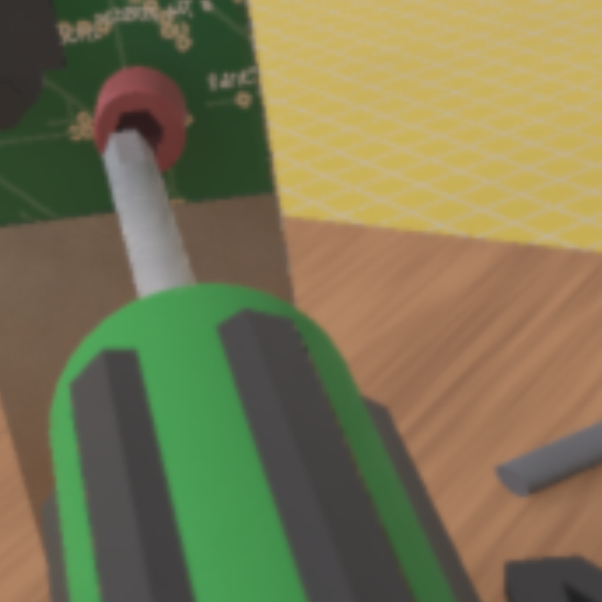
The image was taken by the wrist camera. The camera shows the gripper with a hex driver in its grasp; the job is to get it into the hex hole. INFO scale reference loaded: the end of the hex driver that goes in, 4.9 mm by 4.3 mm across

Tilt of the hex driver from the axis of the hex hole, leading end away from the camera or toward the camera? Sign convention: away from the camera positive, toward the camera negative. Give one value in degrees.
3
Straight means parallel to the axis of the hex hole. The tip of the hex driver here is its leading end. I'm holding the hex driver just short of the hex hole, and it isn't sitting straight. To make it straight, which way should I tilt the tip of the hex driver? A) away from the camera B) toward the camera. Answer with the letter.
B
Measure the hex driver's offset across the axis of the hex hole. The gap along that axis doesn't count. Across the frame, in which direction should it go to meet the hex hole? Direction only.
right
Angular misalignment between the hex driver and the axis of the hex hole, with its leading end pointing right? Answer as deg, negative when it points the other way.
-8
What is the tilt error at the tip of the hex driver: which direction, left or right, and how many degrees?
Left, 8°
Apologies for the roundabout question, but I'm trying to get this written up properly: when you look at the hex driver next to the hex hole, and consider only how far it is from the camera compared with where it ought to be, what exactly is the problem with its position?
It's too far from the camera
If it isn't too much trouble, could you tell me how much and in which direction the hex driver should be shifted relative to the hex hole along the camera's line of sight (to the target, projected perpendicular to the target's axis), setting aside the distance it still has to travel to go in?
1.1 mm toward the camera
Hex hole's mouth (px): [139, 133]
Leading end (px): [127, 151]
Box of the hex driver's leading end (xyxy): [104, 129, 150, 173]
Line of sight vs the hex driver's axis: 18 degrees
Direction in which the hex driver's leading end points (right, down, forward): [-0.24, -0.58, 0.77]
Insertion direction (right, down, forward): [-0.09, -0.61, 0.79]
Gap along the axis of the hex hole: 3.0 mm
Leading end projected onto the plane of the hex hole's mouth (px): [129, 142]
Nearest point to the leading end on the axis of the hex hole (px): [137, 143]
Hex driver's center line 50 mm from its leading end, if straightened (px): [90, 374]
